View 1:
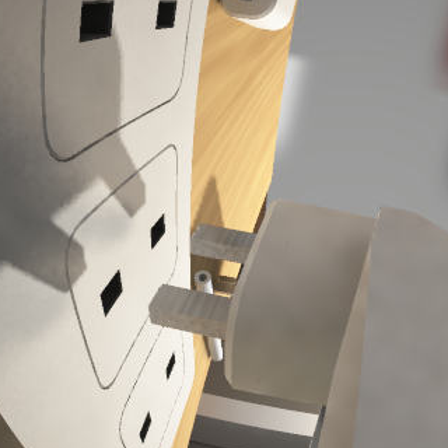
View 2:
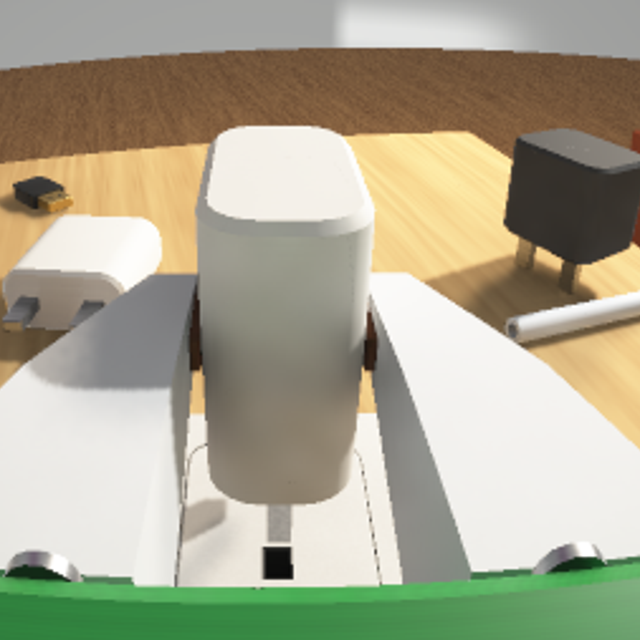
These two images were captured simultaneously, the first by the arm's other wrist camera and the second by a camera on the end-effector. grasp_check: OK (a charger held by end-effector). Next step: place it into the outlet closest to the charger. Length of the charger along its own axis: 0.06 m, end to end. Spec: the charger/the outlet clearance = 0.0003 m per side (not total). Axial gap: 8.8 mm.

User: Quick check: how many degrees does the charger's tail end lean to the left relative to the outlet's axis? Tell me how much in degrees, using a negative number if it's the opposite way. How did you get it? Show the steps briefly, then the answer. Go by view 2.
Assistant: Tip at (277, 486)
50 mm back along its center line: (281, 231)
If it were straight, that would be at (281, 231)
The difference has a component of 0.3 px to the left
At about 6.99 px/mm, that's 0.3 / 6.99 = 0.0 mm
Its tail end leans asin(0.0 / 50) = 0° that way
So: 0

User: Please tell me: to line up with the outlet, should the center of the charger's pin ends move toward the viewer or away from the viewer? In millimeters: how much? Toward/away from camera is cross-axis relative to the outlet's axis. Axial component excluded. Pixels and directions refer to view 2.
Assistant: 0.0 mm

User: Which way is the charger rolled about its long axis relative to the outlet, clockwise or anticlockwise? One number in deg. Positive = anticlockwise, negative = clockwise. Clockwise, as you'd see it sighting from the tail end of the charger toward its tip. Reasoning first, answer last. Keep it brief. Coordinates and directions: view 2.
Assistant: Across its tip, its midline runs from (266, 486) to (288, 486)
Matched to the outlet, that would run from (266, 486) to (288, 486)
So it's rolled about 0°
So: 0

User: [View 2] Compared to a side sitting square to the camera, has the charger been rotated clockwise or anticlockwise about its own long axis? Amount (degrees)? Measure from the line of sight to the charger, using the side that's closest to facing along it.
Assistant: anticlockwise, 2°

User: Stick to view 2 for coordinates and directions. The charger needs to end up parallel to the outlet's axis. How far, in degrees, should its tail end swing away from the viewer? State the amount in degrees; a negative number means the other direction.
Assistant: 0
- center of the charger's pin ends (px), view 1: (176, 266)
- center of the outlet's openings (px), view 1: (136, 258)
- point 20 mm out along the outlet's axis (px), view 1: (230, 277)
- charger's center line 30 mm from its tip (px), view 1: (326, 296)
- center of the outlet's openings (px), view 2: (276, 519)
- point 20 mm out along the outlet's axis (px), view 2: (278, 439)
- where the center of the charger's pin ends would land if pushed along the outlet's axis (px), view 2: (276, 519)
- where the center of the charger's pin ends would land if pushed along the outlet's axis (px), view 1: (136, 258)
